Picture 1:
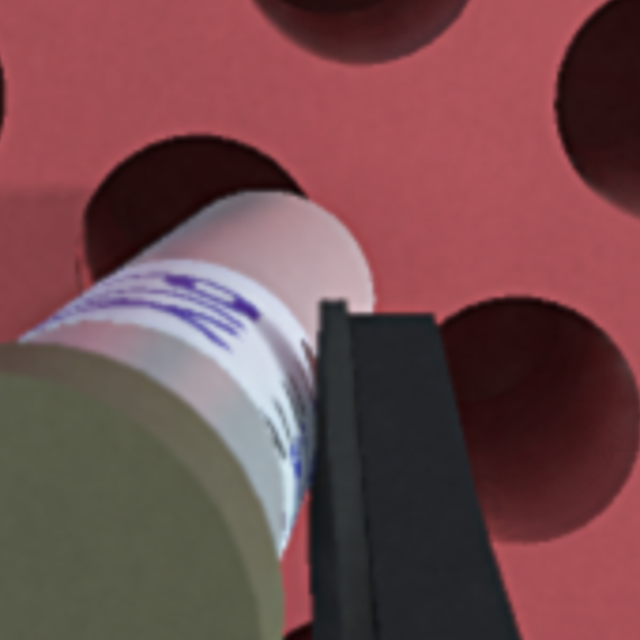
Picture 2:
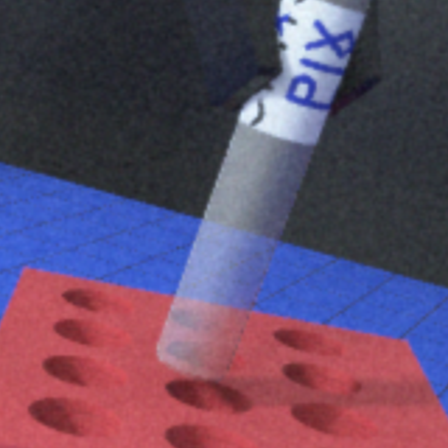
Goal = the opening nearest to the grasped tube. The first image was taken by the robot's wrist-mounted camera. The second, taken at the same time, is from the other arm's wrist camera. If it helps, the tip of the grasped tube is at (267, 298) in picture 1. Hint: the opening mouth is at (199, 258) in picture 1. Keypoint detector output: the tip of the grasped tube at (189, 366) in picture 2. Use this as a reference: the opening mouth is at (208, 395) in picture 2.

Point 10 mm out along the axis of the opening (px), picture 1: (198, 288)
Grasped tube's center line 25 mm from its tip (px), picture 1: (222, 354)
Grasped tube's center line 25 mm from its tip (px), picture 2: (240, 230)
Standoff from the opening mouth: 4.6 mm
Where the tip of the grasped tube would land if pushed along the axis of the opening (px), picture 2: (184, 391)
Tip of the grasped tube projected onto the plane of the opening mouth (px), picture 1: (265, 283)
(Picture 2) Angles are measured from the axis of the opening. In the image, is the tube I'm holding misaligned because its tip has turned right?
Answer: No
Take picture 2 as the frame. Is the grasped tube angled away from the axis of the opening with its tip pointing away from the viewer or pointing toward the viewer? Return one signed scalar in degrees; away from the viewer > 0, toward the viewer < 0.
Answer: 0
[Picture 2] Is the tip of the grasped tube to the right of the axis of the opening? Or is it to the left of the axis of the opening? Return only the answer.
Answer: Left
